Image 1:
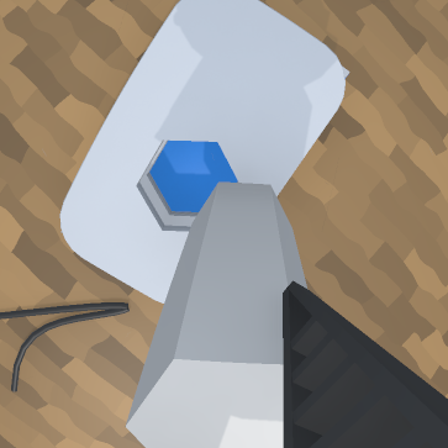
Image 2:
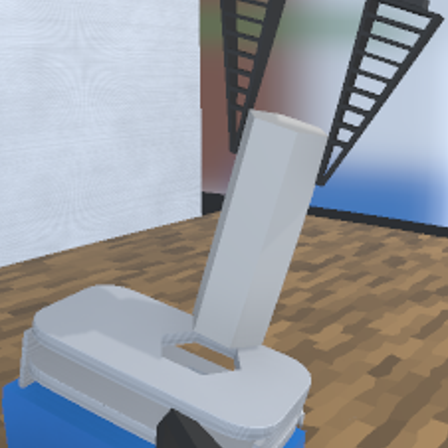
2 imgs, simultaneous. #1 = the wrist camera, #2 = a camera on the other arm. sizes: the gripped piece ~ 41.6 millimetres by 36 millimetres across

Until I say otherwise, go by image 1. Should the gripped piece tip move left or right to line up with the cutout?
Left
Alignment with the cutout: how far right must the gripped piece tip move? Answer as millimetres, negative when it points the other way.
-24.5
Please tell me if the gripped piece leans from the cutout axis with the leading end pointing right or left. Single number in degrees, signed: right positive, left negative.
1
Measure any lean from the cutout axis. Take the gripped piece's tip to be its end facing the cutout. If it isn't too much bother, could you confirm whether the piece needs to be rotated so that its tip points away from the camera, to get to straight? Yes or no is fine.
Yes
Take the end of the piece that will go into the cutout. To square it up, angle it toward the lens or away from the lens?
Away from the lens
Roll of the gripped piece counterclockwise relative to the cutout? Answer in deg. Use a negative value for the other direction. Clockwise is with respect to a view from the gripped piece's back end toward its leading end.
0
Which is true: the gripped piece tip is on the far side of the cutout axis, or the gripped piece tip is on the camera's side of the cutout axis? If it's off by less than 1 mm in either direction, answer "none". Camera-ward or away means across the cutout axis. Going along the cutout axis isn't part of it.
Far side
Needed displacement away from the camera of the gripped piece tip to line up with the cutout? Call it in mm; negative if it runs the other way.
-11.2
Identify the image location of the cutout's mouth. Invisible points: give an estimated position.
(188,187)
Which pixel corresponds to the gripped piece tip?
(242,225)
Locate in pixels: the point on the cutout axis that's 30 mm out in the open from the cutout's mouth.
(179,207)
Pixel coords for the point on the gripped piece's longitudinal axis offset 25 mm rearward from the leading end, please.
(241,249)
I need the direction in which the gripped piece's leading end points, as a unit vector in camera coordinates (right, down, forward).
[-0.02, -0.39, 0.92]
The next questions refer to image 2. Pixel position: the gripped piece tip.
(226,328)
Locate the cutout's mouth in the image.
(200,351)
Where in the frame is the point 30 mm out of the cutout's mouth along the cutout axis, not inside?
(214,297)
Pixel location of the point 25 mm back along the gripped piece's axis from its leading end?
(239,286)
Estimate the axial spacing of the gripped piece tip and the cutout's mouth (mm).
3.8
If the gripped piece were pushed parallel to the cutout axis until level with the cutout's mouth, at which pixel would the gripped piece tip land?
(225,334)
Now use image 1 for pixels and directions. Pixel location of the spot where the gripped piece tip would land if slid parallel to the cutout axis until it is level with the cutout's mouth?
(242,222)
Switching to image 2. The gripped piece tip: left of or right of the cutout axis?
Right
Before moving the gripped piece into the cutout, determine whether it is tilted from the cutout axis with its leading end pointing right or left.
Left
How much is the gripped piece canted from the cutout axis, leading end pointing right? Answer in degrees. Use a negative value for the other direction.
-3
